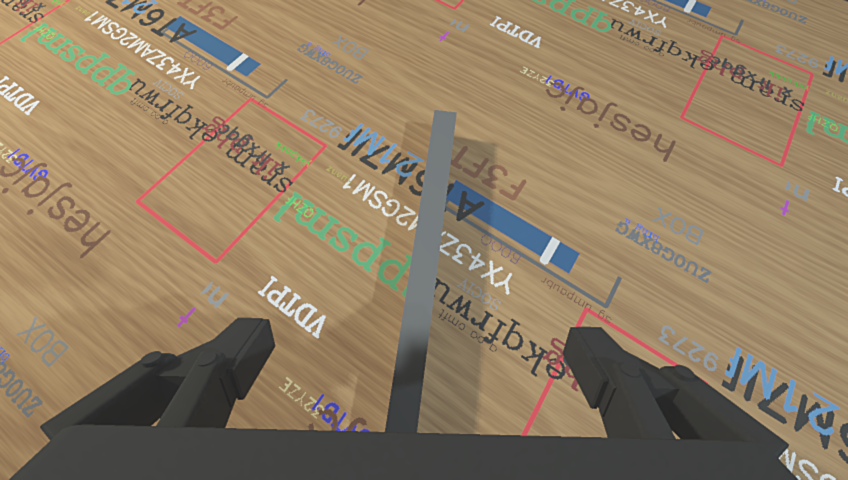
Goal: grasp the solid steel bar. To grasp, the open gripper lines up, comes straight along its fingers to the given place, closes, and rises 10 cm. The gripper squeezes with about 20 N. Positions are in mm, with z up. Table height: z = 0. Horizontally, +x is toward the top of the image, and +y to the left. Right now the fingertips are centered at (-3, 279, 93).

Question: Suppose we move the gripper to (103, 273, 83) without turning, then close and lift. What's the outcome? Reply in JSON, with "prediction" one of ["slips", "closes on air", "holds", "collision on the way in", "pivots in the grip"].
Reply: {"prediction": "closes on air"}

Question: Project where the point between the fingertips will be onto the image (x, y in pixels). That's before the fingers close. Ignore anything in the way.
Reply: (433, 112)

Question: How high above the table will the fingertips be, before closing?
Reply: 83 mm

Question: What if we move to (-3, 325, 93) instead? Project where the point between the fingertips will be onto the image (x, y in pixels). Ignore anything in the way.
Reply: (288, 336)

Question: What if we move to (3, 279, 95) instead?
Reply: (419, 317)

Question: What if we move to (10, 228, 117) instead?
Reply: (595, 286)

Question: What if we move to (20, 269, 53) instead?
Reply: (440, 289)

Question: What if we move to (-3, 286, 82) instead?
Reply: (401, 337)

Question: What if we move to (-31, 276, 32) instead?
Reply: (425, 397)

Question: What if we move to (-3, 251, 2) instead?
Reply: (464, 341)

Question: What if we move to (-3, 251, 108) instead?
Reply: (513, 334)
